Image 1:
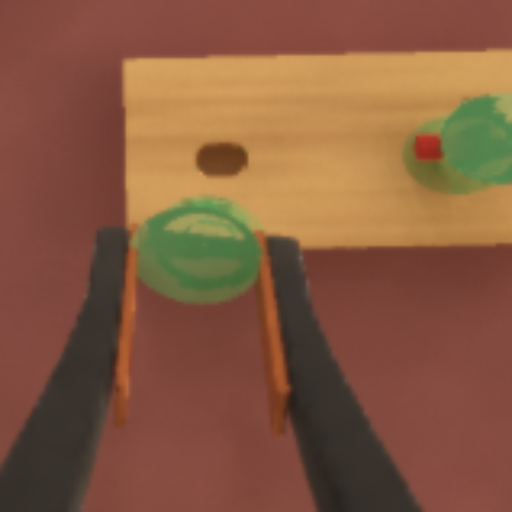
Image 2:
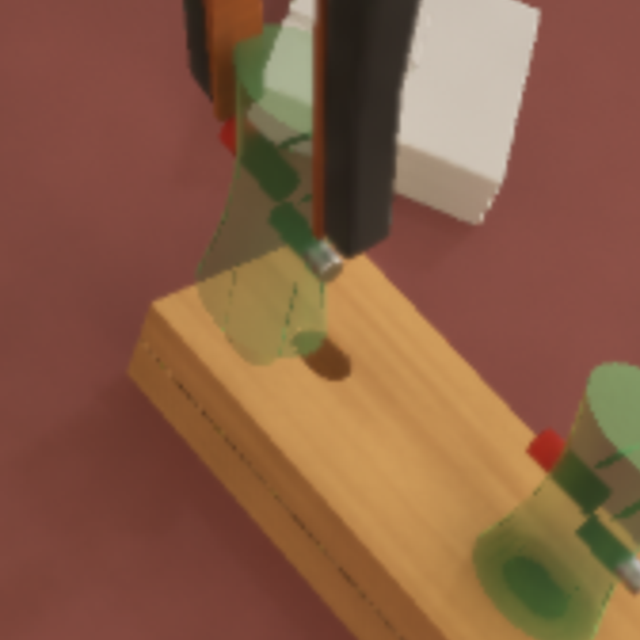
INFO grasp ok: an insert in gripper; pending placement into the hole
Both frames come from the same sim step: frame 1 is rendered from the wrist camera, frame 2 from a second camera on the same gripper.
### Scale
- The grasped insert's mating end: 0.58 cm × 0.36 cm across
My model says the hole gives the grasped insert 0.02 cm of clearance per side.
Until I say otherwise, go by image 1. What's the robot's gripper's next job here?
Tilt the insert's back end 6° right and 5° up in the image, pivoting on its tip. Twist it 7° counterclockwise, as seen from its back end. Move the insert 1.2 mm right and 9.1 mm up in the image. Then guide it straight in.

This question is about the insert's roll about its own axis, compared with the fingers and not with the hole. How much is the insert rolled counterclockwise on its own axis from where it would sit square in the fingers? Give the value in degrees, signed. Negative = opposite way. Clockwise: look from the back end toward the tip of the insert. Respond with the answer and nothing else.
-3
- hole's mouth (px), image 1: (221, 159)
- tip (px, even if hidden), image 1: (212, 235)
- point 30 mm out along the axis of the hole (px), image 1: (236, 137)
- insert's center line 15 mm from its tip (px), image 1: (203, 245)
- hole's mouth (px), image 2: (321, 353)
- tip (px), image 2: (251, 342)
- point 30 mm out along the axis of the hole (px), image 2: (450, 91)
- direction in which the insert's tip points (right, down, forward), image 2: [-0.18, 0.58, 0.80]
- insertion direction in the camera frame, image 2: [-0.31, 0.54, 0.78]
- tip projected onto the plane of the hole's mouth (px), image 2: (236, 377)
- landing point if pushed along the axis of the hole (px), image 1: (210, 236)
